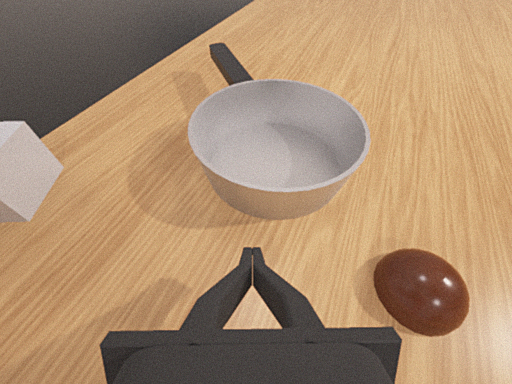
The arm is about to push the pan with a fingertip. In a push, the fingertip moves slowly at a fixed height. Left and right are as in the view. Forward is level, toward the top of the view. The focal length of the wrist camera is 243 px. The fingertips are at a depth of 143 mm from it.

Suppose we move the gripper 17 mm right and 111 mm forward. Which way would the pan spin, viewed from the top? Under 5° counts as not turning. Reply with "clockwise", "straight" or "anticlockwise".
straight
